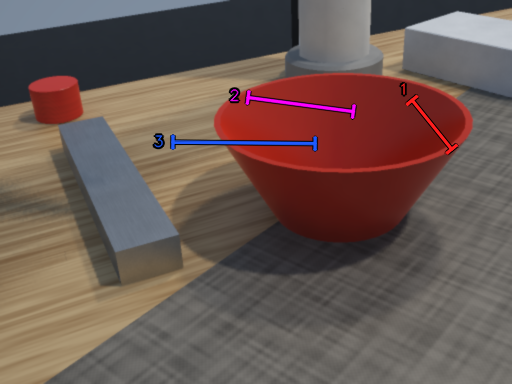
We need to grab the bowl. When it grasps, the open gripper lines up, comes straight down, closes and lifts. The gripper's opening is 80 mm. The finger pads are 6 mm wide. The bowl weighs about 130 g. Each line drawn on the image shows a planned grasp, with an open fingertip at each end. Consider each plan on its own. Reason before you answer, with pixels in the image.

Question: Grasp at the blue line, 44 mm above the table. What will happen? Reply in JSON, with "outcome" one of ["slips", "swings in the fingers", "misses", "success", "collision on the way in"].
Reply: Open fingertips: [172, 142] and [315, 143]
Way in: clear.
The fingers overlap it by 14 mm from their tips.
Width at the pads: 12 mm
Once gripped, the pads press on it about 15° from head-on.
Weight: about 130 g
Center of mass: [338, 167], 64 mm horizontally from the middle of where it's gripped
That's more twist than the pads can resist.
Answer: {"outcome": "swings in the fingers"}

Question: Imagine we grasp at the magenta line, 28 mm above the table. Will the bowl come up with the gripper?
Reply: Open fingertips: [248, 97] and [353, 111]
Way in: clear.
Between the pads: nothing. They close 8 mm to the side of it.
Answer: No
